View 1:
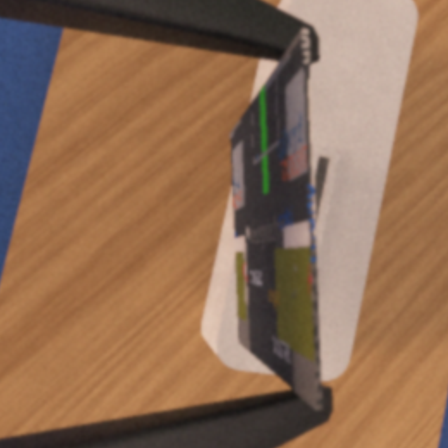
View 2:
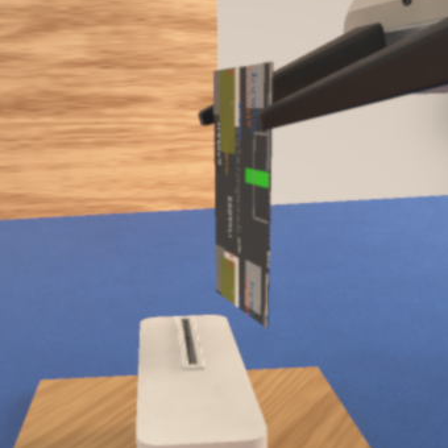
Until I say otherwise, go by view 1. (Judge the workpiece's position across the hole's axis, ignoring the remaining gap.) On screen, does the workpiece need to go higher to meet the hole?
No
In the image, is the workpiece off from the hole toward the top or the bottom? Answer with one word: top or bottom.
top
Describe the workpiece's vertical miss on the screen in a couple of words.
Too far up
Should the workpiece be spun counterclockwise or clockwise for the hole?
Clockwise
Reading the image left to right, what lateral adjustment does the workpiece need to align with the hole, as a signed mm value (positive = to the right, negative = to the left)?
+20 mm
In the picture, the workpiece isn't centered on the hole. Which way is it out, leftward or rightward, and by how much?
Leftward, 20 mm
